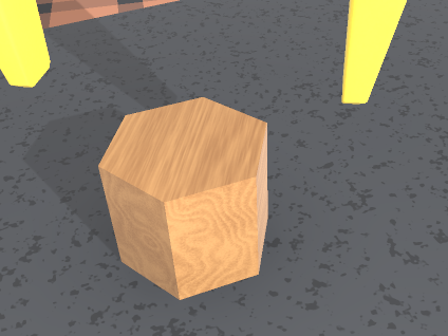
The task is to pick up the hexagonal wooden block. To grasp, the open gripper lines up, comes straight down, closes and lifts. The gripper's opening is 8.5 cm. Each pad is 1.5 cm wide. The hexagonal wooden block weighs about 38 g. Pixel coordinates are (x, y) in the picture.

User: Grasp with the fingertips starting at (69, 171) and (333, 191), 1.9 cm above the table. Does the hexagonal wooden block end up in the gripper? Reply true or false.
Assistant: true
